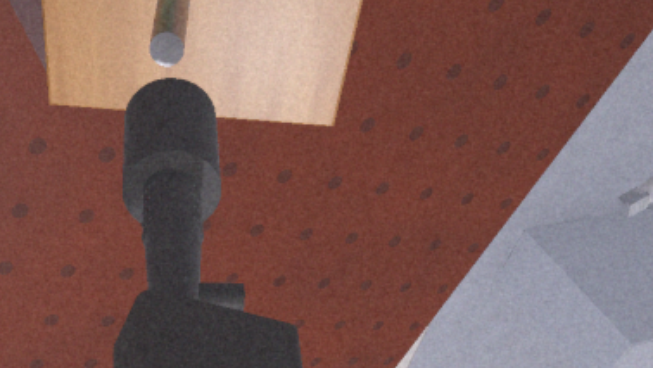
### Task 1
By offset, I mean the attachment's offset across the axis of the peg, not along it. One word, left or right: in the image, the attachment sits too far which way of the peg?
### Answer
right
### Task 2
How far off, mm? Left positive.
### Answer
-2.2 mm
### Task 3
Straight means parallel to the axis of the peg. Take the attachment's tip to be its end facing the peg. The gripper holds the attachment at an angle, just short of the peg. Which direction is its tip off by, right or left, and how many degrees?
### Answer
Left, 5 degrees
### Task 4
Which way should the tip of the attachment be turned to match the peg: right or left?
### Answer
Right
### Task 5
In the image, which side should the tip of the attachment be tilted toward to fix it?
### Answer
Right
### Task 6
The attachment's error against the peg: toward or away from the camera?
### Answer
Away
